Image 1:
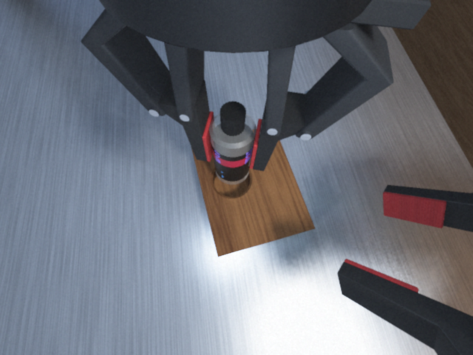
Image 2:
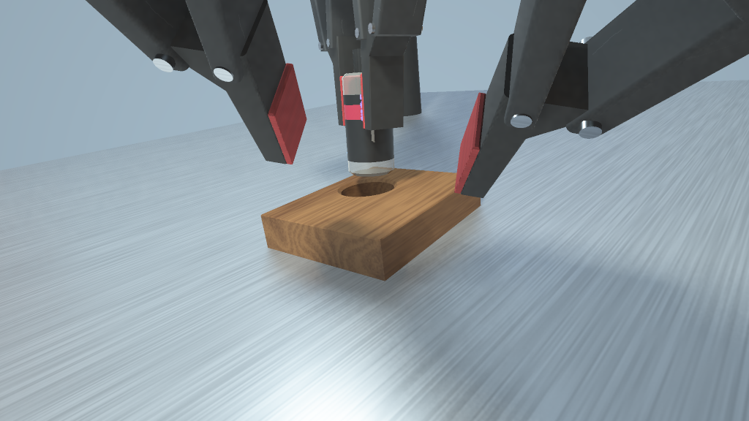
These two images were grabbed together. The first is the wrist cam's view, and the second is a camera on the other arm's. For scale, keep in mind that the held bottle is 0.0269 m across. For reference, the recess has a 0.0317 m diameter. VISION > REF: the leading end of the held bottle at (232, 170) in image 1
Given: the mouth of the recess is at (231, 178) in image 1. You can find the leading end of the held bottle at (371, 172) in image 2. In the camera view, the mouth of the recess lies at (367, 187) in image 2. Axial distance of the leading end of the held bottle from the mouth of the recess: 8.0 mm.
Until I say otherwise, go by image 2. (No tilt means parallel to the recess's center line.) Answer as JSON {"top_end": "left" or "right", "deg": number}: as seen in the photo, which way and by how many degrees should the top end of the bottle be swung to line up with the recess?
{"top_end": "left", "deg": 4}
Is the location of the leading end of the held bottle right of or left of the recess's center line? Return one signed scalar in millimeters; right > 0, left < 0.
4
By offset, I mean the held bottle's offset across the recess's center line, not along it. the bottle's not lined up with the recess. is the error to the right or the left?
to the right
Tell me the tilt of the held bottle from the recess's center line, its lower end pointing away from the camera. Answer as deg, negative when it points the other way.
-3
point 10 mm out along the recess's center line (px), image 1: (231, 174)
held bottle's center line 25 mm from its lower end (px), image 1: (232, 154)
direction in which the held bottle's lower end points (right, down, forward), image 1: [0.00, 0.40, 0.92]
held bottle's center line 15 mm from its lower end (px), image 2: (370, 146)
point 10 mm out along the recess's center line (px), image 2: (365, 170)
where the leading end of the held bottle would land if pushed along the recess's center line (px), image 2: (373, 185)
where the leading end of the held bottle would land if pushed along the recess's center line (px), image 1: (232, 173)
